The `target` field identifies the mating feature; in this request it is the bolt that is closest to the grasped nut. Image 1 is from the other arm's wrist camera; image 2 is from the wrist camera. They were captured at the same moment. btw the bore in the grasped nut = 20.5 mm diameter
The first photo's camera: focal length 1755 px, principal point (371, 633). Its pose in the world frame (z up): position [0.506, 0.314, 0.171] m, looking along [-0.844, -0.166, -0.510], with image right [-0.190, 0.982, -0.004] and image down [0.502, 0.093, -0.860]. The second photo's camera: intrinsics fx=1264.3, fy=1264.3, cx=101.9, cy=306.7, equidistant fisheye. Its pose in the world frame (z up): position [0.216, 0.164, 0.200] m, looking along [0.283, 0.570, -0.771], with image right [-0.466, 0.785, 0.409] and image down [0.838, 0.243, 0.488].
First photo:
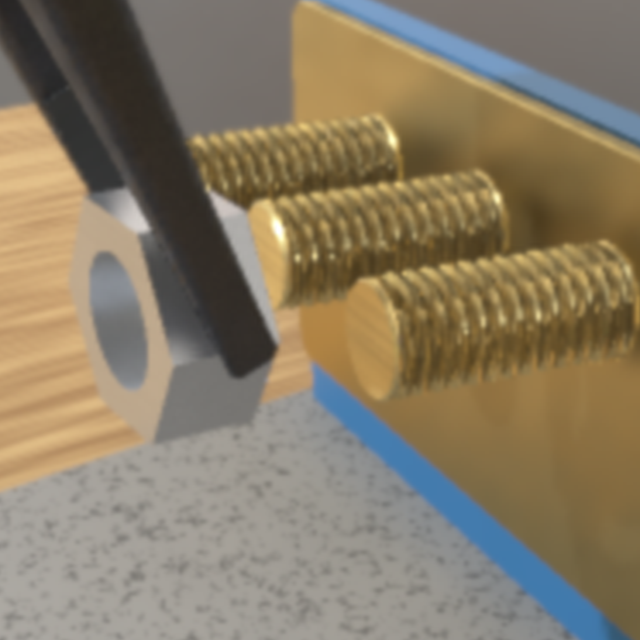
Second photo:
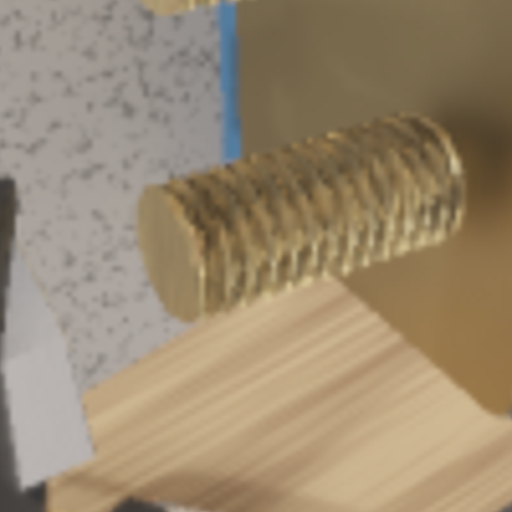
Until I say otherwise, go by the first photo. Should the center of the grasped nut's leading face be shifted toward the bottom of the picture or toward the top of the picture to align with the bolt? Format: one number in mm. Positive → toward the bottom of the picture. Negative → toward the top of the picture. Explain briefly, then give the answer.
Leading end at (222, 299), bolt at (369, 340)
Gap along the axis ≈ 22.7 mm
Pushed straight on, it lands at (361, 277)
Its miss has a component of 63.9 px toward the top of the picture
Scale that way ≈ 6.58 px/mm
Offset = 63.9 / 6.58 = 9.7 mm
Final answer: 9.7
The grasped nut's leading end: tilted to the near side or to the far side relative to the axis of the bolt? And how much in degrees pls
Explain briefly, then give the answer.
If it were straight, the grasped nut would be seen about 72° from end-on
It's seen about 66° from end-on
Its rear end leans 72 - 66 = 6° to the near side, so its leading end points to the far side
Final answer: far side, 6 degrees
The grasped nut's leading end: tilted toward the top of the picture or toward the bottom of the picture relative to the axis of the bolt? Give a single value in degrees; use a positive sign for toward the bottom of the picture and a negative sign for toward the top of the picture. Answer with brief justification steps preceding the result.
Leading end at (222, 299)
10 mm back along its center line: (161, 312)
If it were straight, that would be at (158, 309)
The difference has a component of 3.3 px toward the bottom of the picture
At about 6.95 px/mm, that's 3.3 / 6.95 = 0.5 mm
Its rear end leans asin(0.5 / 10) = 3° that way, so its leading end points toward the top of the picture
Final answer: -3
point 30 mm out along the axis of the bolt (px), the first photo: (186, 372)
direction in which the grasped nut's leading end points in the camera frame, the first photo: [0.86, -0.27, 0.44]
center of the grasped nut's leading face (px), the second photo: (29, 323)
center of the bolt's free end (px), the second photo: (164, 256)
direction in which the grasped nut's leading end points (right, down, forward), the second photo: [0.90, -0.38, 0.23]
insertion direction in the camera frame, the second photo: [0.91, -0.29, 0.30]
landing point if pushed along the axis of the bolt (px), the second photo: (196, 270)
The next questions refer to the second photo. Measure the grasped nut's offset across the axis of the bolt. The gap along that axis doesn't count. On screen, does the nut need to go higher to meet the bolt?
Yes
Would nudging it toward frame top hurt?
No
